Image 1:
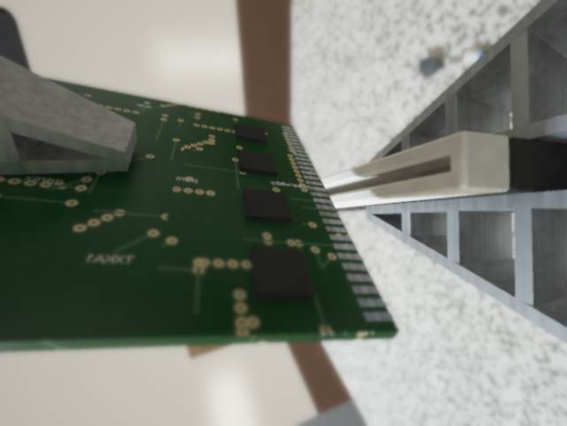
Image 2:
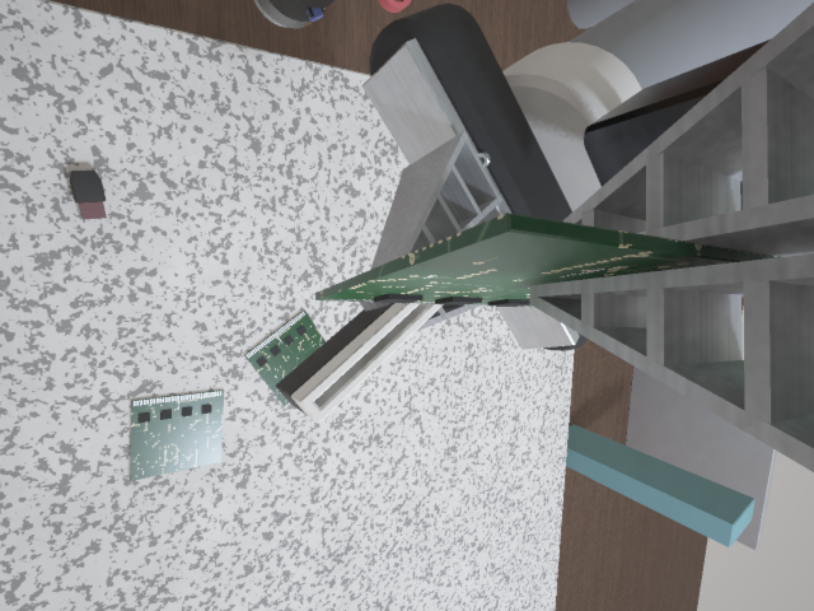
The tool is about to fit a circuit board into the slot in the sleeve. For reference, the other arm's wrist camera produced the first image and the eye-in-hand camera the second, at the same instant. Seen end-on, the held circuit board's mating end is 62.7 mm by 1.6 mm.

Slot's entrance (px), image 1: (331, 189)
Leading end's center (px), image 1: (323, 189)
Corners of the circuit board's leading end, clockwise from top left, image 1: (294, 126), (396, 323), (390, 330), (292, 132)
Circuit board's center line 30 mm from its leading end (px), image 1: (164, 168)
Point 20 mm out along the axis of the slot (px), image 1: (242, 186)
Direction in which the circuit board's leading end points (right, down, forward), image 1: [0.95, 0.10, 0.29]
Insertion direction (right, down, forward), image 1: [0.95, 0.01, 0.30]
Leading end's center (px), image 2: (443, 301)
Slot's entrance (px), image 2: (415, 314)
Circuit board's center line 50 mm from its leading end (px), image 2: (633, 268)
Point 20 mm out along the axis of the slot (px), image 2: (465, 314)
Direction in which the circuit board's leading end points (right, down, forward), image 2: [-0.45, 0.08, 0.89]
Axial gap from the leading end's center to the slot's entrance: 5 mm
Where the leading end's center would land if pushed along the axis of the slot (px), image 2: (432, 301)
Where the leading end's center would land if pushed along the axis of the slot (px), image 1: (344, 190)
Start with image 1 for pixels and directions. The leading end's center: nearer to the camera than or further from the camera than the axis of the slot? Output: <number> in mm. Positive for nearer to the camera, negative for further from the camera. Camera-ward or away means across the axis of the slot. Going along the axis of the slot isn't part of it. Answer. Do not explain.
6
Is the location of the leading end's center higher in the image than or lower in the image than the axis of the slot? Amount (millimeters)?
0 mm
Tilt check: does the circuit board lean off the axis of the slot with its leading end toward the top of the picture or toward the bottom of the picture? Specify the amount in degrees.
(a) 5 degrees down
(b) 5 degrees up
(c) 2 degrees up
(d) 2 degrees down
a
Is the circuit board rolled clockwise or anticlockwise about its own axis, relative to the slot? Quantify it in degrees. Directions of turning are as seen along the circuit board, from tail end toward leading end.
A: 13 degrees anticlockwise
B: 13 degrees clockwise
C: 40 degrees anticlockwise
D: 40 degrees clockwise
D
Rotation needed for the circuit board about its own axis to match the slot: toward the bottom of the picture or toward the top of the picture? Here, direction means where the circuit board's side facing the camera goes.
Up
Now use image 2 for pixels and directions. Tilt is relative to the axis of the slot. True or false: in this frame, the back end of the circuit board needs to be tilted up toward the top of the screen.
False
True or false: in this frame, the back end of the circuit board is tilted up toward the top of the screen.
True
